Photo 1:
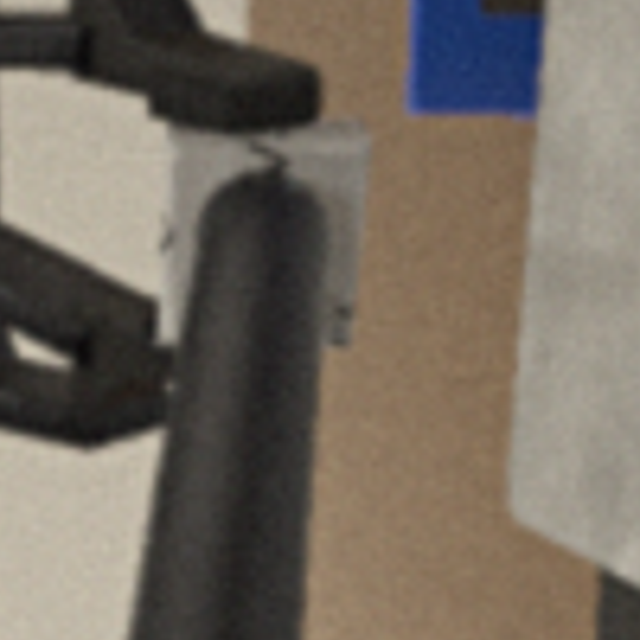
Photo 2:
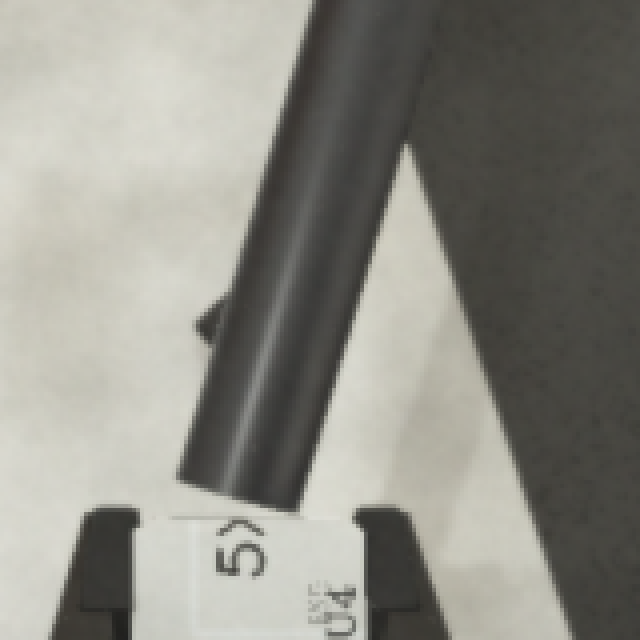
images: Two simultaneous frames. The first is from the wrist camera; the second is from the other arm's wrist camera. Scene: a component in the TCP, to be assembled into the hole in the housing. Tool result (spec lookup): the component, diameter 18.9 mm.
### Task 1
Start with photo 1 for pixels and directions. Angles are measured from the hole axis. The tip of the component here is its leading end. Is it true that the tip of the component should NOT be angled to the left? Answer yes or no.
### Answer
no
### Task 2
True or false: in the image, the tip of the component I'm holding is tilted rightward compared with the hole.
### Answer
True
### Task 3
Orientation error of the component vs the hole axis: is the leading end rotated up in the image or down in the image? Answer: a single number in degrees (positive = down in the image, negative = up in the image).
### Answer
-15.9
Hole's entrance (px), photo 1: (263, 239)
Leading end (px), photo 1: (262, 244)
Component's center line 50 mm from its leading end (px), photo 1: (236, 465)
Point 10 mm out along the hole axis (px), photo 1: (264, 258)
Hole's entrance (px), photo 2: (238, 518)
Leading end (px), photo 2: (236, 496)
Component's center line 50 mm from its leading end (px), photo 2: (331, 168)
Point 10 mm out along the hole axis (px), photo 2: (238, 450)
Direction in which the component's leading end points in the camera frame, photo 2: [-0.28, 0.96, 0.00]
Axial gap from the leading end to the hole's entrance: 3.3 mm
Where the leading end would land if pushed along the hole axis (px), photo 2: (236, 518)
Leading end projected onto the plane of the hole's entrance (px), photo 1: (262, 238)
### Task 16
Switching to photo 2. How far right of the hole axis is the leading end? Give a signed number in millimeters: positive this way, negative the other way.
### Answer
-0.2
